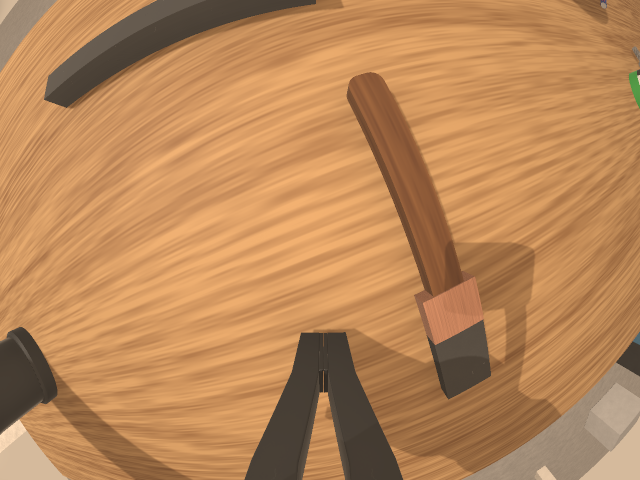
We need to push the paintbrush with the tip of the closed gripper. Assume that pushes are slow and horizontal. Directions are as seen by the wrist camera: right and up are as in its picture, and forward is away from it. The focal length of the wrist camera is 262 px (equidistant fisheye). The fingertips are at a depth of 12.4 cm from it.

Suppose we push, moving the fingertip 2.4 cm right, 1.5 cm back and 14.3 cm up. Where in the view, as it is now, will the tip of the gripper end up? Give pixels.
[370, 60]

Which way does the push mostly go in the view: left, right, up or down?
up

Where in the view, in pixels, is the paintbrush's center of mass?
[439, 270]

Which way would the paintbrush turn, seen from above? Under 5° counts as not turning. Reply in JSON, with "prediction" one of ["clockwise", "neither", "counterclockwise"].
{"prediction": "clockwise"}

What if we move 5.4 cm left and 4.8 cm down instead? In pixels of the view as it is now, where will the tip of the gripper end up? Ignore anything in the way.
[229, 411]

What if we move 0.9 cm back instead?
[323, 352]

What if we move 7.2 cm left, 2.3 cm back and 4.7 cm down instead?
[187, 427]
